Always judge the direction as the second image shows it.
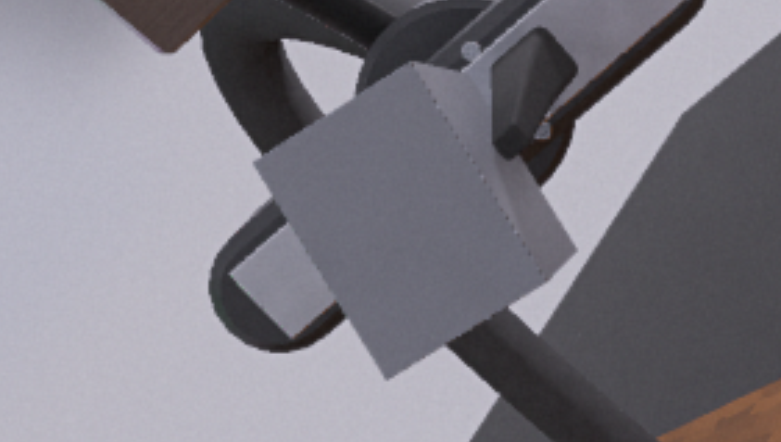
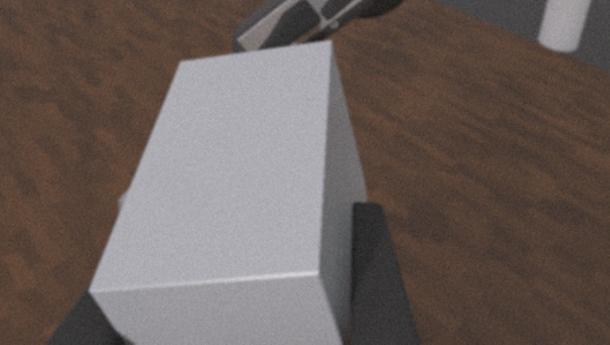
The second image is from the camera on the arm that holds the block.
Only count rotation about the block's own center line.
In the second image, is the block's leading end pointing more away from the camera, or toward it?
Away

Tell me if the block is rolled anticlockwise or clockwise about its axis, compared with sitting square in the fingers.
Anticlockwise
